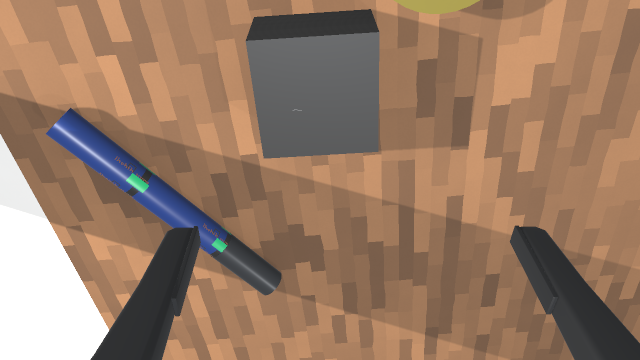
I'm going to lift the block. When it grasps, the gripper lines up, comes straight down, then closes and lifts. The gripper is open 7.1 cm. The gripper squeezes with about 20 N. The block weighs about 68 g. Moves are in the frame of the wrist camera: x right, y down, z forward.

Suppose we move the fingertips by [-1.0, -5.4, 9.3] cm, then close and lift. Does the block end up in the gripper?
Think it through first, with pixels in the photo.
Open fingertips: [232, 81] and [400, 82]
Their height above the table: 1.3 cm
Way in: clear.
The fingers overlap it by 1.8 cm from their tips.
Width at the pads: 4.8 cm
Once gripped, the pads press on it head-on.
Weight: about 68 g
Center of mass: [316, 84], 0.1 cm horizontally from the middle of where it's gripped
The pads can hold that.
Answer: Yes.

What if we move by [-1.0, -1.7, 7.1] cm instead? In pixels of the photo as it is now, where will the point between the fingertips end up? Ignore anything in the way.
[315, 167]

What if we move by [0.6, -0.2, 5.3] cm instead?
[362, 210]
